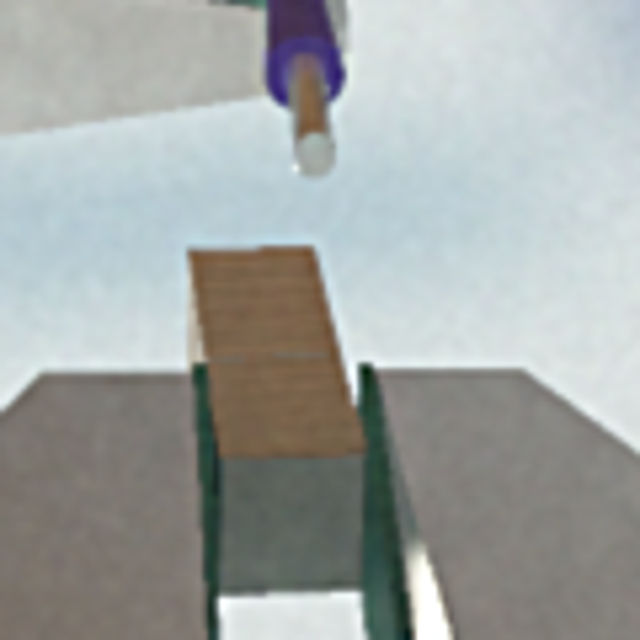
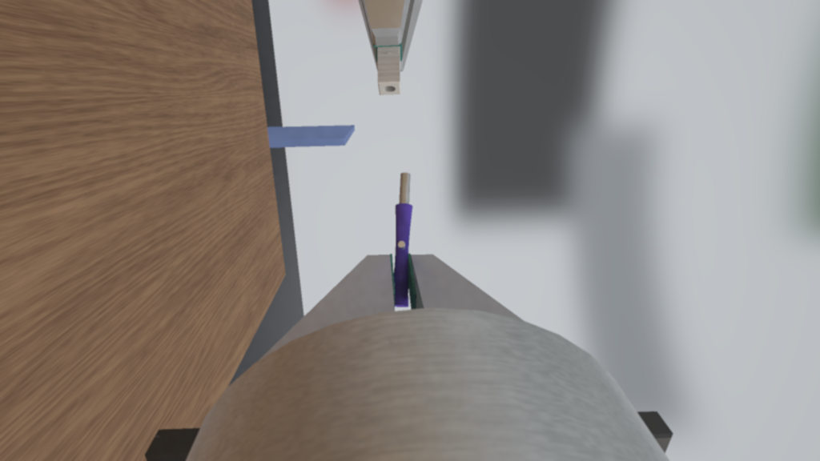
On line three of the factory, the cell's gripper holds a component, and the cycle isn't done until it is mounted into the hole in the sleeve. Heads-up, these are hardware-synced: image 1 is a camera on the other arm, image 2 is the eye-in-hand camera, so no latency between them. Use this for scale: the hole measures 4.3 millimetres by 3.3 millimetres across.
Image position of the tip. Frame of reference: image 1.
(315, 156)
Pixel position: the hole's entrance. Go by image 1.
(249, 308)
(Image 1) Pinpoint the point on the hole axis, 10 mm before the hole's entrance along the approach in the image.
(234, 233)
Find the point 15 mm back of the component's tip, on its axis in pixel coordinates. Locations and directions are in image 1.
(303, 60)
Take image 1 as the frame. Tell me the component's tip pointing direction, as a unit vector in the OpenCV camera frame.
[0.06, 0.50, -0.86]
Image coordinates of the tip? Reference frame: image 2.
(405, 174)
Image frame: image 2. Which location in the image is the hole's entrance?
(389, 89)
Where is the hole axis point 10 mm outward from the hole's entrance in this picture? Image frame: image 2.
(389, 111)
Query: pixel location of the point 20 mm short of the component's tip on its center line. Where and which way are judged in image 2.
(403, 225)
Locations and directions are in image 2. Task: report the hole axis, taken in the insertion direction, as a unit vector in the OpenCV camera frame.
[-0.03, -0.94, 0.34]
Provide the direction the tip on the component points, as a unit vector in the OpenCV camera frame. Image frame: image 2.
[0.04, -0.96, 0.29]
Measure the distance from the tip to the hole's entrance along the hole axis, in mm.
32.0
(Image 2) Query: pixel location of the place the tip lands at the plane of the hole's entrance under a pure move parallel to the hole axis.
(403, 101)
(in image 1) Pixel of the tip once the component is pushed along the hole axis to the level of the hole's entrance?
(376, 379)
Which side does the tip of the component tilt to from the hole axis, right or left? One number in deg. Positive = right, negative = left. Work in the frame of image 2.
4
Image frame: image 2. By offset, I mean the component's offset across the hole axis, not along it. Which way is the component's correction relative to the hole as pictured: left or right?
Left
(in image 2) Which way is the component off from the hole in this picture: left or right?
right
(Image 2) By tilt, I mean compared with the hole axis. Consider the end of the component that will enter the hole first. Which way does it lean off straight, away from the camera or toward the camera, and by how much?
Toward the camera, 3°
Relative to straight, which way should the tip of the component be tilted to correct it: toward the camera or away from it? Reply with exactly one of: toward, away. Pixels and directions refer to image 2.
away
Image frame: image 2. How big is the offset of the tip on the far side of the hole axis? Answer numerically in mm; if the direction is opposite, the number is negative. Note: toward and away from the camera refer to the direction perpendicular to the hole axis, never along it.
7.4
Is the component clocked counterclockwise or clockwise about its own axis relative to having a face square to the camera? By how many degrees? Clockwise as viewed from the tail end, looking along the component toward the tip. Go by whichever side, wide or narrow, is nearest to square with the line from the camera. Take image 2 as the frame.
Hard to tell from this view: probably between 8 degrees clockwise and 28 degrees counterclockwise. I'd look again from closer, or from another side.
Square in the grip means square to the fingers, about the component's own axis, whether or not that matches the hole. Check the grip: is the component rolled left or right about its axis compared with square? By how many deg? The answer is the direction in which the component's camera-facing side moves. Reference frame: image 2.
5 degrees left
